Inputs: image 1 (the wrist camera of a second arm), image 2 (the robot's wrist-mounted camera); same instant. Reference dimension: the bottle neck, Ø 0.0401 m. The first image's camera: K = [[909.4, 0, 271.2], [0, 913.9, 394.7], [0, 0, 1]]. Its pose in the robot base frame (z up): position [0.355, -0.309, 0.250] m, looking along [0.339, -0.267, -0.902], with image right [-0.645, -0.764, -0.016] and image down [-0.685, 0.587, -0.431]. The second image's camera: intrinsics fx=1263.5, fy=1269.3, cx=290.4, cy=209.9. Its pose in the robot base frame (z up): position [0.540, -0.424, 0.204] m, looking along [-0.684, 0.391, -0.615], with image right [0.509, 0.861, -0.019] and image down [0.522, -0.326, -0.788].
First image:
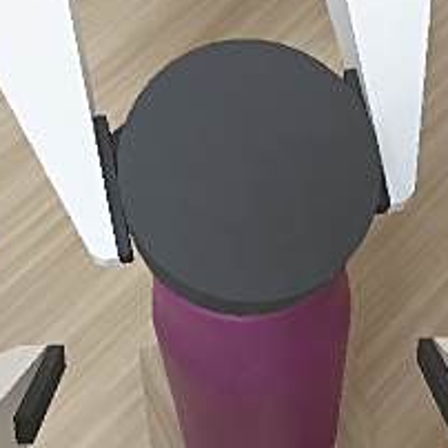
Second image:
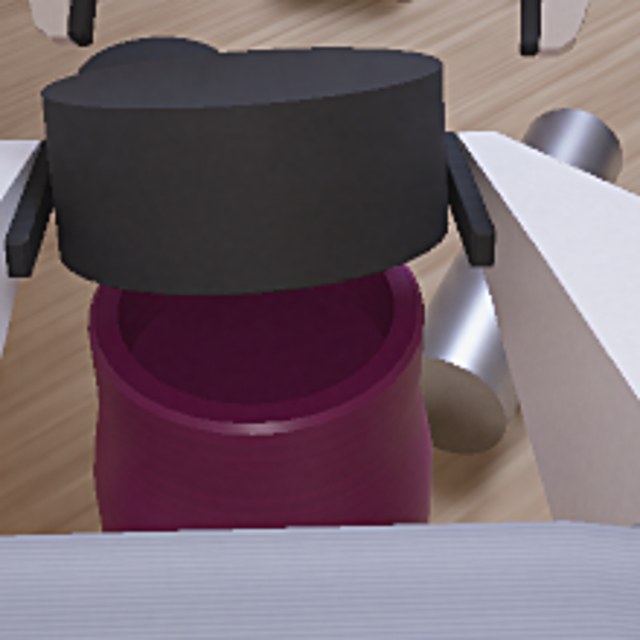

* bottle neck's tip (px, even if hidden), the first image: [246, 231]
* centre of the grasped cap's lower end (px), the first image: [243, 198]
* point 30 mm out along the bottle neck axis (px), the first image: [239, 123]
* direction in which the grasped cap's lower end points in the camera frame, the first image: [-0.10, 0.04, 0.99]
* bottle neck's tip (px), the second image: [256, 302]
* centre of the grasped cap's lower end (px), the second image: [254, 235]
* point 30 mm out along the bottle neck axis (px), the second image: [245, 87]
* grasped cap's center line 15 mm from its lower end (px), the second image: [244, 105]
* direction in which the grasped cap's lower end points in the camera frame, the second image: [0.07, 0.97, 0.24]
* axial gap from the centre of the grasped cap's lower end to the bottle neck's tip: 10.2 mm
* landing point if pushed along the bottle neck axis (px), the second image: [257, 303]
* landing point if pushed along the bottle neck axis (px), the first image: [245, 230]
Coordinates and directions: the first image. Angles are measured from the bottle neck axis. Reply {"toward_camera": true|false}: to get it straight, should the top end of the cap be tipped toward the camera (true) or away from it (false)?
{"toward_camera": false}
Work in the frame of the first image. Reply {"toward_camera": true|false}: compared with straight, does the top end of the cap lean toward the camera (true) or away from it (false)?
{"toward_camera": true}
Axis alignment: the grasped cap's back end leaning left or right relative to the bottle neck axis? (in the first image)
right
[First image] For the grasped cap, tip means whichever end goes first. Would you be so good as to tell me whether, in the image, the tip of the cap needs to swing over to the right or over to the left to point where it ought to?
It needs to swing 5° over to the right.
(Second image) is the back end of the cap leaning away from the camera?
yes
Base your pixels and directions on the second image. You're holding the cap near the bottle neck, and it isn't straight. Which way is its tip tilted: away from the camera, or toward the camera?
toward
